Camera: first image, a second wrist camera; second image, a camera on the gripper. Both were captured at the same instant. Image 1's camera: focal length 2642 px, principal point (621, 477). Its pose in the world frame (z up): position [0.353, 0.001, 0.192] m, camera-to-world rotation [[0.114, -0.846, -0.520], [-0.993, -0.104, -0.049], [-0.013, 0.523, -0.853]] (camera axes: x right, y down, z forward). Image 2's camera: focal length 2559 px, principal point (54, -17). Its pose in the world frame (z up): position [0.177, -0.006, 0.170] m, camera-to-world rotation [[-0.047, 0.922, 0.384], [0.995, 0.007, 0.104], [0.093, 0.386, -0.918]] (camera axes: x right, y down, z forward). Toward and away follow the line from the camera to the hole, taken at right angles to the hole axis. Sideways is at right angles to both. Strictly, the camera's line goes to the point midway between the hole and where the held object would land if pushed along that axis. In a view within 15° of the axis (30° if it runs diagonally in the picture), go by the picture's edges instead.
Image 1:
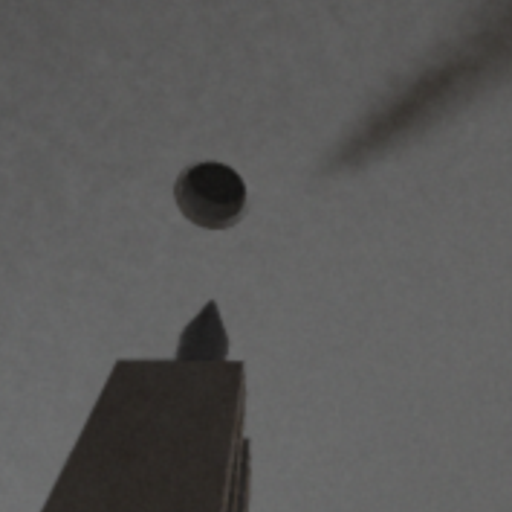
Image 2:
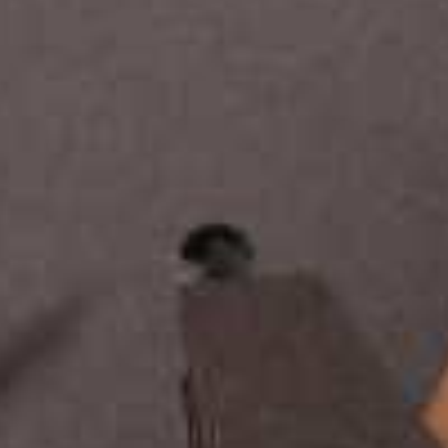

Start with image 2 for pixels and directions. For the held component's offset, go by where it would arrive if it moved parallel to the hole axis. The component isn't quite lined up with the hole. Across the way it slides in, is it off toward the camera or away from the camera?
toward

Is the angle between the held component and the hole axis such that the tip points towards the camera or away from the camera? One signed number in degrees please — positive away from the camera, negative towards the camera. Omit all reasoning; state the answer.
4
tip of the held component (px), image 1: (212, 303)
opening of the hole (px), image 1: (213, 194)
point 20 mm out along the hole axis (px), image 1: (170, 321)
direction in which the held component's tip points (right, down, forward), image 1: [-0.02, -0.58, 0.82]
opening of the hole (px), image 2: (213, 258)
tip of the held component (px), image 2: (218, 241)
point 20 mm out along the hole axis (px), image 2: (261, 411)
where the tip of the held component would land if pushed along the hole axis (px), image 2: (202, 192)
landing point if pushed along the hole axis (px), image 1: (225, 258)

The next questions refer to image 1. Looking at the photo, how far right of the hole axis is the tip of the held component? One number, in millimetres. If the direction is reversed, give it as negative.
2.4

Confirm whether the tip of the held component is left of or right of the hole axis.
right
